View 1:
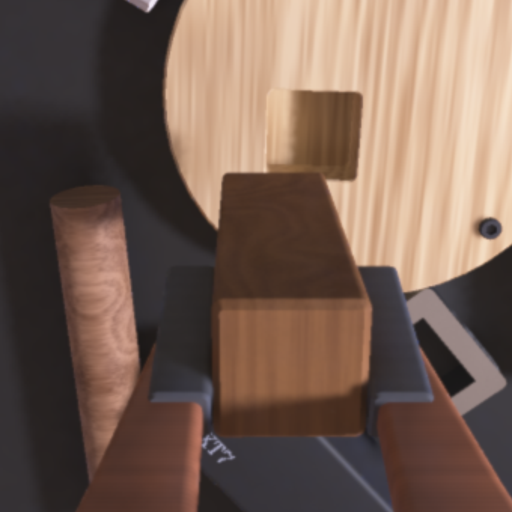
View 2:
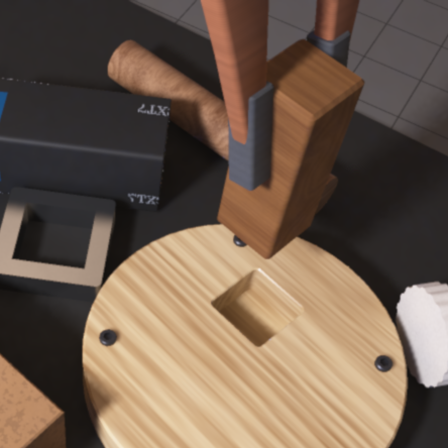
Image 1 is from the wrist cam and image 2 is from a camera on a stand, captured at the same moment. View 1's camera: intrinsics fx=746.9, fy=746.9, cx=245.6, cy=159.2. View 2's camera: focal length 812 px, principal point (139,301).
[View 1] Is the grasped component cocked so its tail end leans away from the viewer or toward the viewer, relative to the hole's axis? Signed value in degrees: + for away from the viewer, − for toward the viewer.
0
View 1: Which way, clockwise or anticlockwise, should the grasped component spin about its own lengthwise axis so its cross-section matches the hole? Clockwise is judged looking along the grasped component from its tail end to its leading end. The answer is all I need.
clockwise
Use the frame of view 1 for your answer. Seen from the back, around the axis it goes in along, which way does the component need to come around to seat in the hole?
Clockwise
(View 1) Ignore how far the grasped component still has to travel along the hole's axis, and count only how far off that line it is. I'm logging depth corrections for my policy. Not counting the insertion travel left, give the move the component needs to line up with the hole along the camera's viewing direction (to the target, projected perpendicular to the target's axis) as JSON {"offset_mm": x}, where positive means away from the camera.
{"offset_mm": -10}
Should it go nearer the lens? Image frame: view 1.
Yes
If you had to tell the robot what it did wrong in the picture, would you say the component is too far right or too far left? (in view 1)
I'd say it's too far left.
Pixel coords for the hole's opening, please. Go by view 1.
(312,136)
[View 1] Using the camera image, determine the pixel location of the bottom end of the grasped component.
(272,219)
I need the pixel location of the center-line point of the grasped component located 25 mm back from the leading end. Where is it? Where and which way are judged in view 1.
(278,267)
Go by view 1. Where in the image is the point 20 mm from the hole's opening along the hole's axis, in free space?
(321,159)
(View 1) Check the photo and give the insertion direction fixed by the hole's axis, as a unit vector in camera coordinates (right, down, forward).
[-0.01, -0.28, 0.96]
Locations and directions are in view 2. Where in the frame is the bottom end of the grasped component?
(263,223)
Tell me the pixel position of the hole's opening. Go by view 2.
(257,306)
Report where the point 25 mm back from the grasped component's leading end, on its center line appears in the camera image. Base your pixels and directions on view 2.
(279,170)
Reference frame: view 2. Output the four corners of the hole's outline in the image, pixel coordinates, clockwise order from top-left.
(210,302), (256,267), (304,309), (258,347)
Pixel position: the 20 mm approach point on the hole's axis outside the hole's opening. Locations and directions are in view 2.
(269,271)
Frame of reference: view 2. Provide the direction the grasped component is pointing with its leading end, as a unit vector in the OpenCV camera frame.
[-0.06, 0.53, 0.84]
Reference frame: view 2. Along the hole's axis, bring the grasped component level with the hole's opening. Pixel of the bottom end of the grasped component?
(250,265)
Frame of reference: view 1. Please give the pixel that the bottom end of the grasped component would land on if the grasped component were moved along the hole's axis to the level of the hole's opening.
(268,185)
